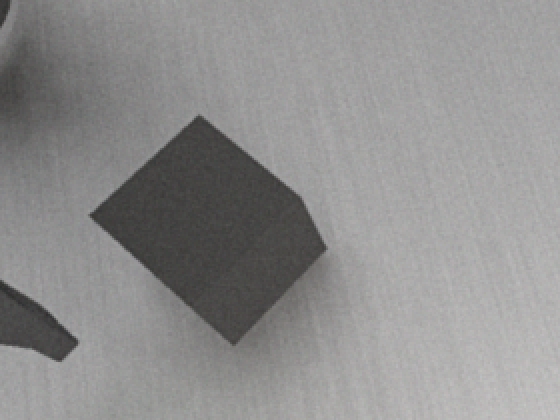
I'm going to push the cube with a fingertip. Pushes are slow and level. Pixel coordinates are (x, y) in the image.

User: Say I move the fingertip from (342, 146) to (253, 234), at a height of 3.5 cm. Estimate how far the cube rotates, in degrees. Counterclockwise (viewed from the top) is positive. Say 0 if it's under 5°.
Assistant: -17
